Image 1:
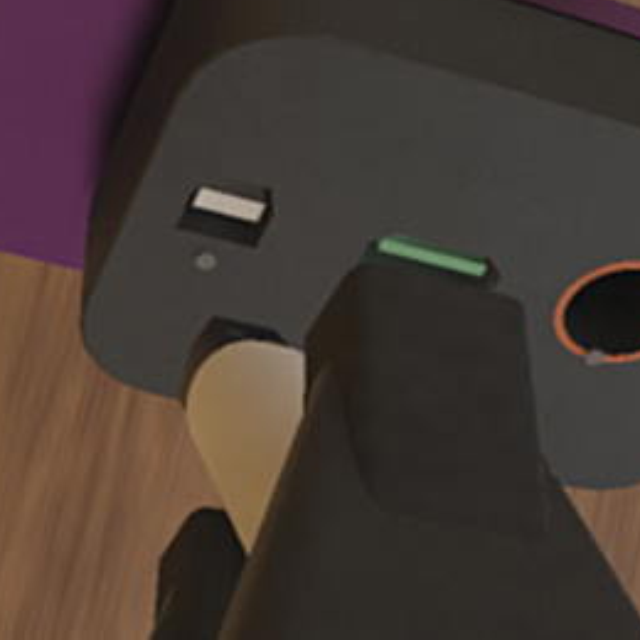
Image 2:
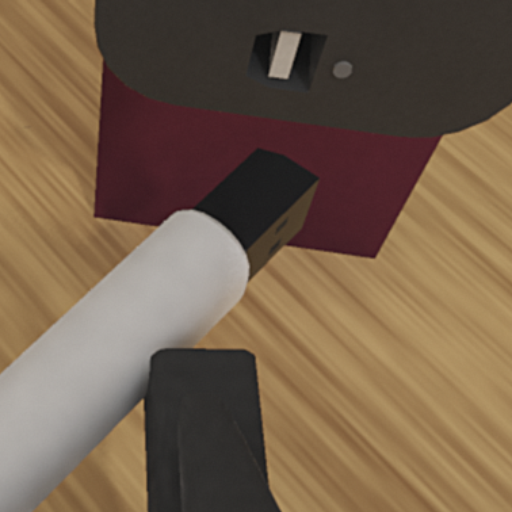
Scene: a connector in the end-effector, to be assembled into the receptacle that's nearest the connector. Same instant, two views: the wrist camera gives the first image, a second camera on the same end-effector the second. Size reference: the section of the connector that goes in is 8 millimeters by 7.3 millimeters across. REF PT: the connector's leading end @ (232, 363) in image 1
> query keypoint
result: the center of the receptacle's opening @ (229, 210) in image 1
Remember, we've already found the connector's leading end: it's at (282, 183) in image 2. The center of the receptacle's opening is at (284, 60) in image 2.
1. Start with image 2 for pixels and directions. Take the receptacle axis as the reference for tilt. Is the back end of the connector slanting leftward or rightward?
It slants leftward.
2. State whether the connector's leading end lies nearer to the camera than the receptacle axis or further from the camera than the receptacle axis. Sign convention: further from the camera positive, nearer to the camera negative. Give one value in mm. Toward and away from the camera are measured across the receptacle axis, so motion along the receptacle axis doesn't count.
-0.2
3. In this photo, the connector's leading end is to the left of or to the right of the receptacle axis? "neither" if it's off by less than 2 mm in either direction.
neither
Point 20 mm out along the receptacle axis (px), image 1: (232, 371)
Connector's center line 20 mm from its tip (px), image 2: (156, 306)
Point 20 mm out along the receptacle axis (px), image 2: (273, 197)
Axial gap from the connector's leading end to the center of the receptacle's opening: 18.3 mm
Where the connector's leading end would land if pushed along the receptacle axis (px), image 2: (291, 59)
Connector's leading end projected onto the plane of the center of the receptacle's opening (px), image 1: (229, 216)
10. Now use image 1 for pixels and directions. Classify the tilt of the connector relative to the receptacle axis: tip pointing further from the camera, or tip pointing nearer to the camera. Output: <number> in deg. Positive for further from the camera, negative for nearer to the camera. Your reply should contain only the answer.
+32
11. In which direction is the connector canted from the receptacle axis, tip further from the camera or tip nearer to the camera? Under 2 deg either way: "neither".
Further
